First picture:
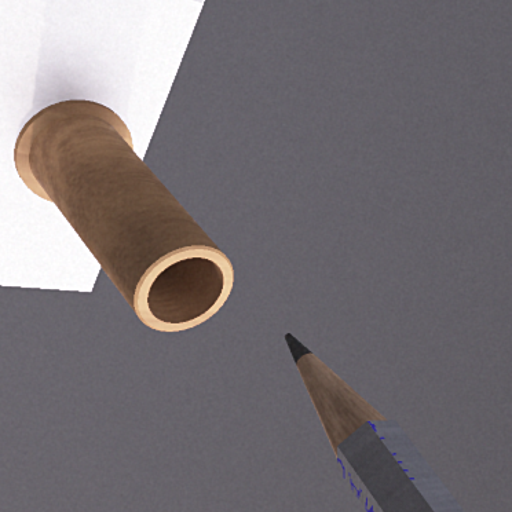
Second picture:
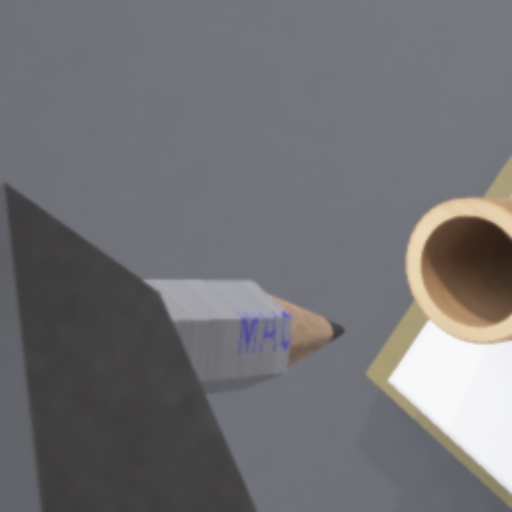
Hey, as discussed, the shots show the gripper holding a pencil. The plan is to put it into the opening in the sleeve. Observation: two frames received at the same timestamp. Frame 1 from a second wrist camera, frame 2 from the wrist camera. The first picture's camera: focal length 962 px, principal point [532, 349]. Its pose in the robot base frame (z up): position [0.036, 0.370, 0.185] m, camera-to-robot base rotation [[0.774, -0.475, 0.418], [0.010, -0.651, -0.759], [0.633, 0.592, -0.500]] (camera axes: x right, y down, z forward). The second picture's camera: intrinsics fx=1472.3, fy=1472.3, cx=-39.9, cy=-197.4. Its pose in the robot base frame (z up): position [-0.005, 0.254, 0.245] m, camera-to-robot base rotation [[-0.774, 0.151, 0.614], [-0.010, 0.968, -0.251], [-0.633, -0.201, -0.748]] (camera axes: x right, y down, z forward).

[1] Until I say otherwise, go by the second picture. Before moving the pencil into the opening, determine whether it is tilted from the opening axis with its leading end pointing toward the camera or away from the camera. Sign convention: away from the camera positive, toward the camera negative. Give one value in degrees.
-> 4

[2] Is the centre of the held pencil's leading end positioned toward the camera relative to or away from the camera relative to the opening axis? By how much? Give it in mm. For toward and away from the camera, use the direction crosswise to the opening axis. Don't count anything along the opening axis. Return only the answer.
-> away, 6.6 mm

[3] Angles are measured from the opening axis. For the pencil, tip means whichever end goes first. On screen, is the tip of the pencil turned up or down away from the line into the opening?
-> down

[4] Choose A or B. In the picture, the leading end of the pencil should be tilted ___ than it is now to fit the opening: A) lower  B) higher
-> B
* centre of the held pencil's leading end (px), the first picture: [287, 335]
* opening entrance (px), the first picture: [186, 290]
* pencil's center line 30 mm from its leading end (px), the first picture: [398, 488]
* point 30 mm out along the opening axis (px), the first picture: [284, 412]
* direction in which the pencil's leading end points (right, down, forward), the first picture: [-0.59, -0.65, 0.48]
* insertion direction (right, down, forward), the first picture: [-0.63, -0.59, 0.50]
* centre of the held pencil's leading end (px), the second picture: [339, 330]
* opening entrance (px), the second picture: [472, 270]
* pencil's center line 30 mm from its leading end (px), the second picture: [207, 337]
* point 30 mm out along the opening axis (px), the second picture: [359, 282]
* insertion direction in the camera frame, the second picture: [0.63, 0.20, 0.75]
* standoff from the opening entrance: 22.6 mm
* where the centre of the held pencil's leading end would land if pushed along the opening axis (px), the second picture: [425, 317]
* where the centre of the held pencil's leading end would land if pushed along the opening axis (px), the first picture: [212, 249]
